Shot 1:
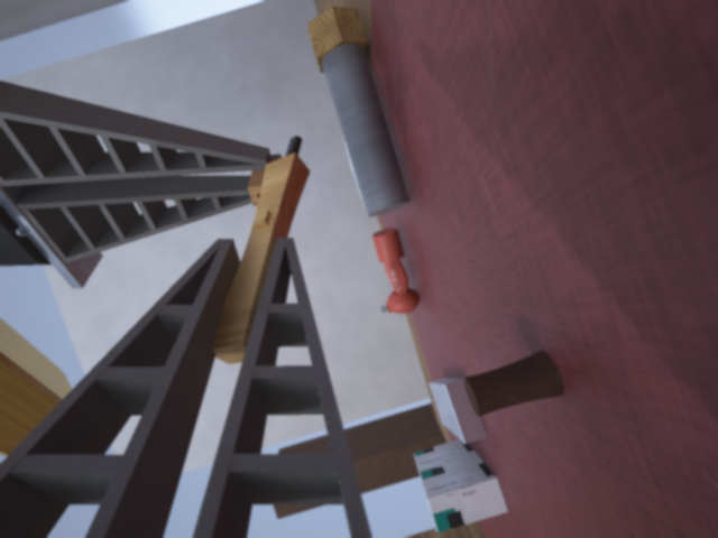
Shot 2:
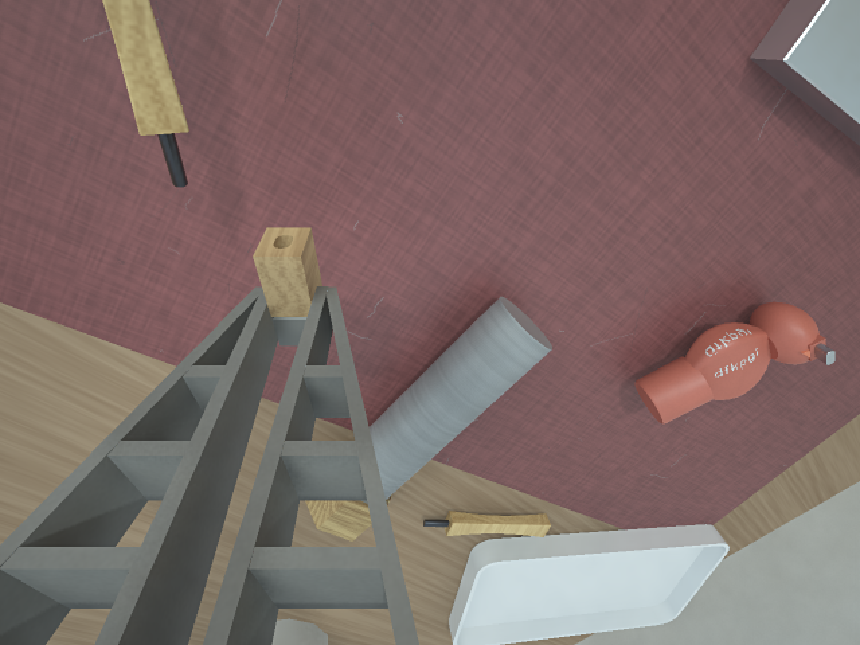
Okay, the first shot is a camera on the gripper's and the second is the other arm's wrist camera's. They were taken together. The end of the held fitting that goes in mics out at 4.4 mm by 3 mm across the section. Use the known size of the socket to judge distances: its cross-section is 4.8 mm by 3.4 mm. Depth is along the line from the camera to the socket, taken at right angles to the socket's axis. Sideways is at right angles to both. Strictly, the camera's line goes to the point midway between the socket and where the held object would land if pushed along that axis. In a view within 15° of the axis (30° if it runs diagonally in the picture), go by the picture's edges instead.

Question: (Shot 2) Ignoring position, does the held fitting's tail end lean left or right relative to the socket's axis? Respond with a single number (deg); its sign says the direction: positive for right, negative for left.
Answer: 5
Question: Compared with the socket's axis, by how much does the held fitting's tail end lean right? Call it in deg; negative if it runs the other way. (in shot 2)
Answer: 5
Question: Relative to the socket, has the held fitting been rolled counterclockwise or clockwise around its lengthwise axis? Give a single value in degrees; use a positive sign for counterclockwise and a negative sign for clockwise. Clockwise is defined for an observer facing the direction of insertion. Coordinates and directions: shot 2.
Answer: 26
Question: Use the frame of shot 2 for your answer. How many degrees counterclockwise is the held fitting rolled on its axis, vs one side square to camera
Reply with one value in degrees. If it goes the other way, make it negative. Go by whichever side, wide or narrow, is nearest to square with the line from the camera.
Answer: -1
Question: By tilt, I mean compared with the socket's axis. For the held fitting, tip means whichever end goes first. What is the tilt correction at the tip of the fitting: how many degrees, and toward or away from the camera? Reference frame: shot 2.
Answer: 11° toward the camera
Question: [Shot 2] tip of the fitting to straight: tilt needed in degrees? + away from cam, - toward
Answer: -11°
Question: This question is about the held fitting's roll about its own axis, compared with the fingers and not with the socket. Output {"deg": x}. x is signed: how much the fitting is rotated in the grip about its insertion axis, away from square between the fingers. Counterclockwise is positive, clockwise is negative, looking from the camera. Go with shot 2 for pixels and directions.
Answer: {"deg": 27}
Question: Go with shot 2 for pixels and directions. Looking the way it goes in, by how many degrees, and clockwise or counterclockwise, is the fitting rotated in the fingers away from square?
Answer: It's rotated 27° counterclockwise away from square.
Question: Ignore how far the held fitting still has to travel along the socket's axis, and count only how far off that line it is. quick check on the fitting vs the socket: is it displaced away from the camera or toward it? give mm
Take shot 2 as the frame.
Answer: away from the camera, 25.6 mm
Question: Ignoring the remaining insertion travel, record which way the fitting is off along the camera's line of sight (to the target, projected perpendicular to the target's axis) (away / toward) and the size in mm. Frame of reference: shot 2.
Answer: Away, 25.6 mm
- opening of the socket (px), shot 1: [263, 196]
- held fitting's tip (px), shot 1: [296, 140]
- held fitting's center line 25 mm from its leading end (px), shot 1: [281, 193]
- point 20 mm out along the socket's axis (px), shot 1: [256, 230]
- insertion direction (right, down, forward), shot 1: [-0.04, -0.72, 0.69]
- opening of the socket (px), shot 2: [283, 241]
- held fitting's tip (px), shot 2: [180, 181]
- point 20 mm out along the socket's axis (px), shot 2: [257, 137]
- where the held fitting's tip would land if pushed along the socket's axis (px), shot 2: [187, 200]
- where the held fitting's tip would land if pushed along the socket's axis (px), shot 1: [297, 133]
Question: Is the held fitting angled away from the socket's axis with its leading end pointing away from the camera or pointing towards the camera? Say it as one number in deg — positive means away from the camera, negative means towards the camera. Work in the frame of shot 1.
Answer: -11
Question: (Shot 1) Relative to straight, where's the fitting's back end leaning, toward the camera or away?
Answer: It's leaning away from the camera.
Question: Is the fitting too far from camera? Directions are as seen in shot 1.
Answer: No
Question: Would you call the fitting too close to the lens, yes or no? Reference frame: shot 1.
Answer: Yes
